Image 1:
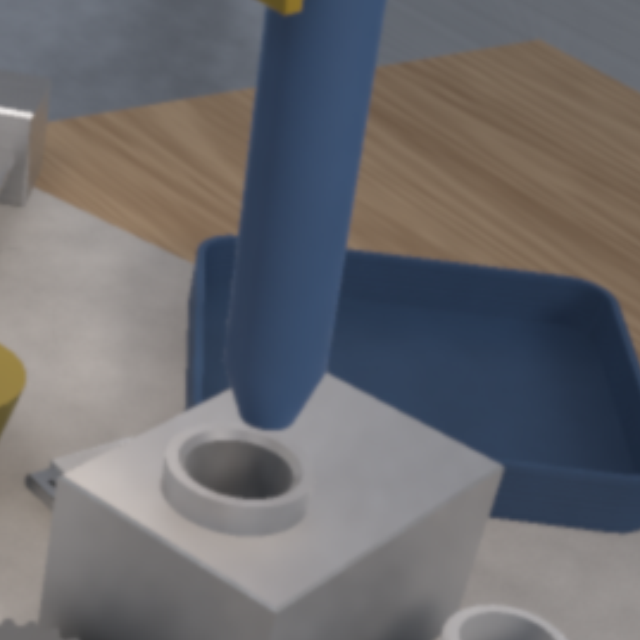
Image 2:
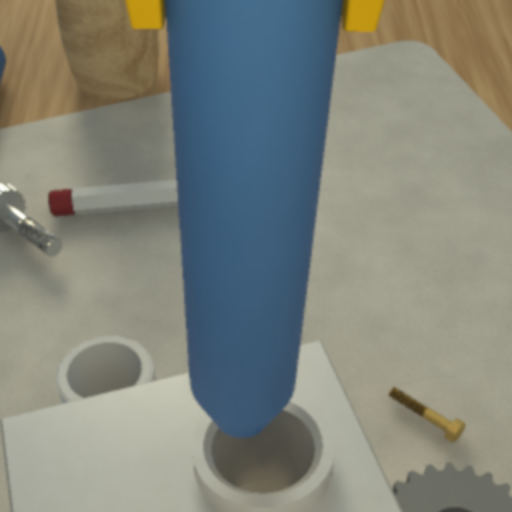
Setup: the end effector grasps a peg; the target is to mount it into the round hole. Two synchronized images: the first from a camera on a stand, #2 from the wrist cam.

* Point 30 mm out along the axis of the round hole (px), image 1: (264, 347)
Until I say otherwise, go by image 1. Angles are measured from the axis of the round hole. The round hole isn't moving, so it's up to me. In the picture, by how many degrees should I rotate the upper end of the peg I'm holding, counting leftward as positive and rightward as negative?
-3.6°
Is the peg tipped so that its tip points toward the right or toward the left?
Its tip points toward the right.
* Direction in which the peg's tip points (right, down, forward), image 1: [-0.02, 0.77, 0.64]
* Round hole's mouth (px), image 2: (262, 443)
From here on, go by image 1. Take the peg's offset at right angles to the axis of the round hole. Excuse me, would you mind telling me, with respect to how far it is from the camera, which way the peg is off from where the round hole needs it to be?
Too far from the camera
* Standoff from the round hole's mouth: 11.7 mm
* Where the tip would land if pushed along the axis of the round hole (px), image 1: (257, 459)
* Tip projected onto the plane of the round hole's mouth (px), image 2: (243, 443)
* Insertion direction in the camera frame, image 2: [0.05, 0.61, 0.79]
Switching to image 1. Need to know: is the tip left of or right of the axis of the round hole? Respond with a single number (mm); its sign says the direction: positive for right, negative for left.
+3.7
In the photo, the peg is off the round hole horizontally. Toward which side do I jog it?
The left side
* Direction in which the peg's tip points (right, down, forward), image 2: [0.00, 0.59, 0.81]
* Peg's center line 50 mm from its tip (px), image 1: (296, 208)
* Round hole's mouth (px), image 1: (240, 463)
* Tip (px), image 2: (241, 414)
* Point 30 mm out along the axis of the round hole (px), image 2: (260, 364)
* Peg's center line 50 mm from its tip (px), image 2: (246, 256)
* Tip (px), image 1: (267, 416)
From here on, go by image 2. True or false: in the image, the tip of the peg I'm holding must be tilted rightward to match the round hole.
True
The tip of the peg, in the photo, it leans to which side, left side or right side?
left
